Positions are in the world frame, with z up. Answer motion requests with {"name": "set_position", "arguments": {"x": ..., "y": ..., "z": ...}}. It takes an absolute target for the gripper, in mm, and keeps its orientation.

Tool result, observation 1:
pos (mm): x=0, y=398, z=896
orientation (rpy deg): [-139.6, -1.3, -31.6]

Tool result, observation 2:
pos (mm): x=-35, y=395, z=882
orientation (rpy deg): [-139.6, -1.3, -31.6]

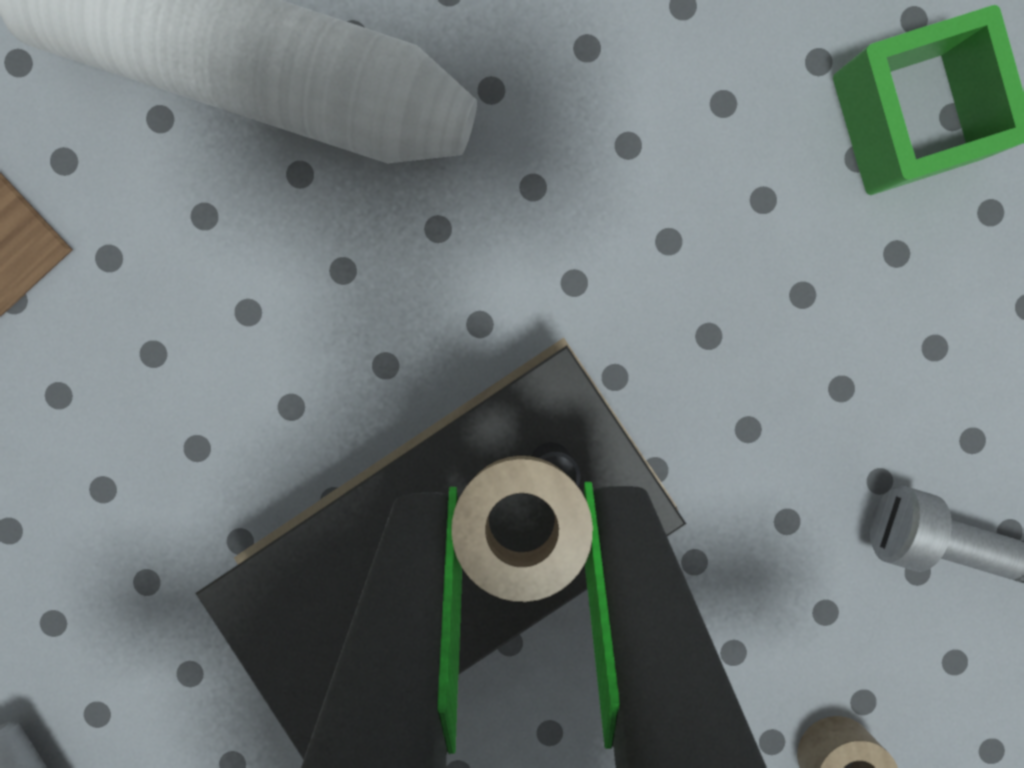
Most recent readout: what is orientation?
[-139.6, -1.3, -31.6]

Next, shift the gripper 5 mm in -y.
{"name": "set_position", "arguments": {"x": -35, "y": 390, "z": 882}}
